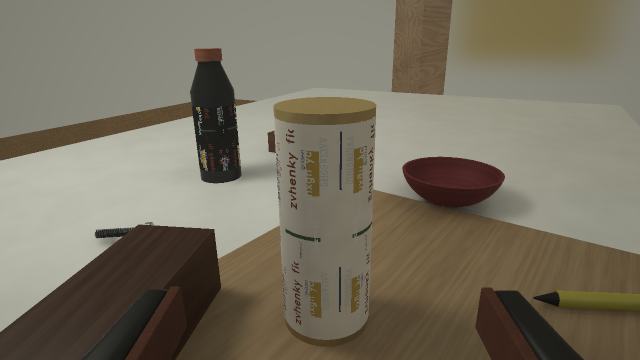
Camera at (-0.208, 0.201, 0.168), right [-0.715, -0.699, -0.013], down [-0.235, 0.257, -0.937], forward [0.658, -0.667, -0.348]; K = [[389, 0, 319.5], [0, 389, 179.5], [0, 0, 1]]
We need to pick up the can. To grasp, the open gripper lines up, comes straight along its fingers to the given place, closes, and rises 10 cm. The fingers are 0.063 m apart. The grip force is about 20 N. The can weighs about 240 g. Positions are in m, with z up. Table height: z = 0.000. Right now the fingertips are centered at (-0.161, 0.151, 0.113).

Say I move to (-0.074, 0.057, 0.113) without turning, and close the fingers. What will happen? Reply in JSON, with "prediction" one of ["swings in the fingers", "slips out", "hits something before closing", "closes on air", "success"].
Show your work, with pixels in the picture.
Open fingertips: (270, 146) and (390, 146)
Their height above the table: 0.113 m
Way in: clear.
The fingers overlap it by 0.021 m from their tips.
Width at the pads: 0.051 m
Once gripped, the pads press on it about 15° from head-on.
Weight: about 240 g
Center of mass: (325, 221)
The pads can hold that.
Answer: {"prediction": "success"}
